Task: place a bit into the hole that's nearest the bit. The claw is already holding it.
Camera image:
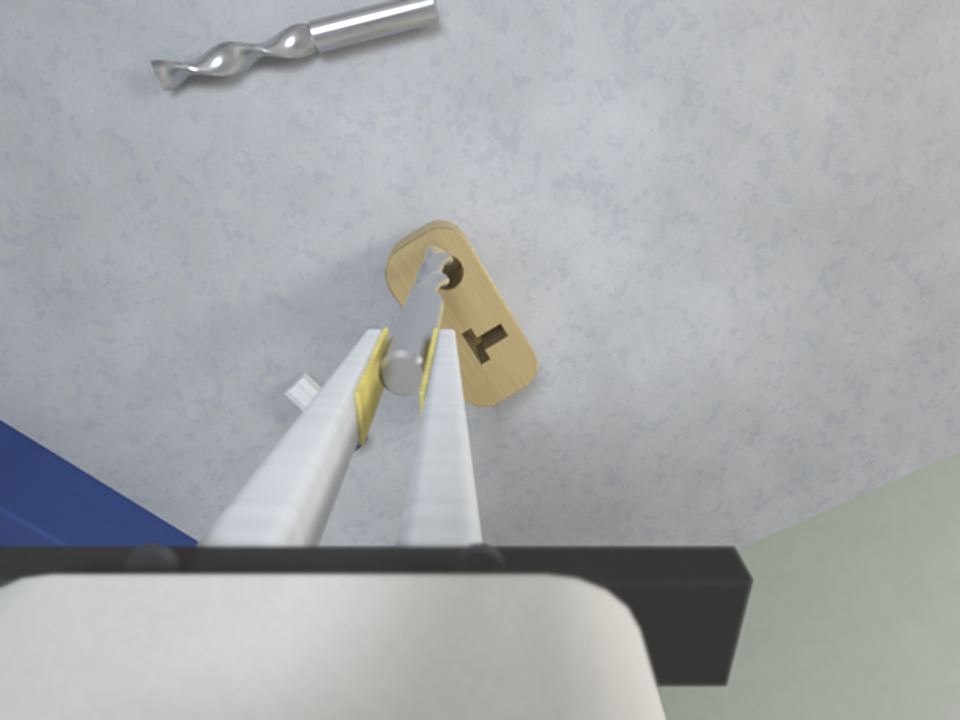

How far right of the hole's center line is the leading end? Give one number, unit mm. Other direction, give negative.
-2.4
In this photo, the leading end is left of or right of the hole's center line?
Left
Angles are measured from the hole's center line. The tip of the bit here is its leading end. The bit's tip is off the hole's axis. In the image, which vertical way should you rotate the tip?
Down
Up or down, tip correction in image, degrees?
Down 5°
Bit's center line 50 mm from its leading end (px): (428, 294)
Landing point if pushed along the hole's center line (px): (439, 254)
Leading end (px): (439, 255)
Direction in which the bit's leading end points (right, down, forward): [0.00, -0.40, 0.92]
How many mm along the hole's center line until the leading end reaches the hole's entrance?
Unclear when looking along the axis: roughly 0 to 24 mm. A look from the side would settle it.
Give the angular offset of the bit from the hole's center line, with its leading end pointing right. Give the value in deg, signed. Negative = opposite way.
6
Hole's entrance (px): (445, 272)
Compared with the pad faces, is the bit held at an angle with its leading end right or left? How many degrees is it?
0 deg
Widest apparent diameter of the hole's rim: 35 px
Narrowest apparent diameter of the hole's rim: 34 px
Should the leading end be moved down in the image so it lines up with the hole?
Yes
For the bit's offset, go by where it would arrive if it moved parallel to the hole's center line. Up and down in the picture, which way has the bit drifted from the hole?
Up
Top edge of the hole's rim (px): (445, 255)
